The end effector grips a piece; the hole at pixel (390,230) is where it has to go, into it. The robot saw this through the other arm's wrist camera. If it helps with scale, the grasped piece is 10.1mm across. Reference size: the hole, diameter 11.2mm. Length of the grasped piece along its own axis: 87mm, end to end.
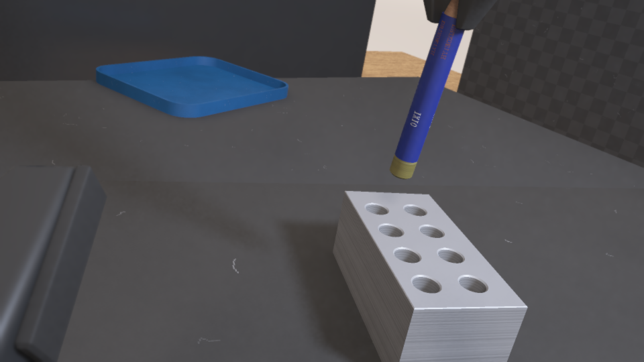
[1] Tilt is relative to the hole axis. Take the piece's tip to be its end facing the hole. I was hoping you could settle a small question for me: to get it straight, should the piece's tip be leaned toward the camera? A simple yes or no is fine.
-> Yes
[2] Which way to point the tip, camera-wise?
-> Toward the camera.
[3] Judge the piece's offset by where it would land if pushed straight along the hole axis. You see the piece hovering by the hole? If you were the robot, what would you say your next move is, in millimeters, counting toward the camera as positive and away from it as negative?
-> -9.1 mm
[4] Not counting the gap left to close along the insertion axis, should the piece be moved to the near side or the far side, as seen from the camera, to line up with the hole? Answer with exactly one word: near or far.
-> far
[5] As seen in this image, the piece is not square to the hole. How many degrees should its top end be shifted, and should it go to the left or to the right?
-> 5 degrees, to the left
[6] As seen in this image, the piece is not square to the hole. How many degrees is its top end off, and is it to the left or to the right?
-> 5 degrees, to the right
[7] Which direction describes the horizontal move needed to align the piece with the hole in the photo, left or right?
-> Right
